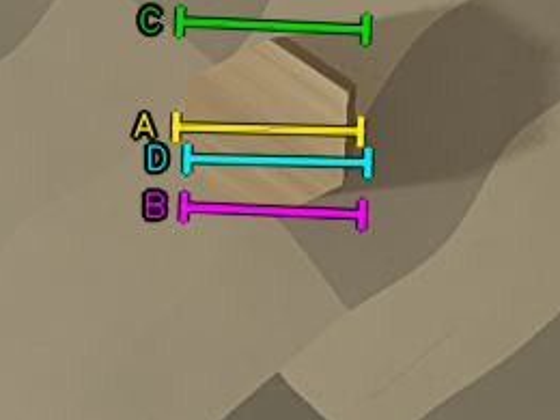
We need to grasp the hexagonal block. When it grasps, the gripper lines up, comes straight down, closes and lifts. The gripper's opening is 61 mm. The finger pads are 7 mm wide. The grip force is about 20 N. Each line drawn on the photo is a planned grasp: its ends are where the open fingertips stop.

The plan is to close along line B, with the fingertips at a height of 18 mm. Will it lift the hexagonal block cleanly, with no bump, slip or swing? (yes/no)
no
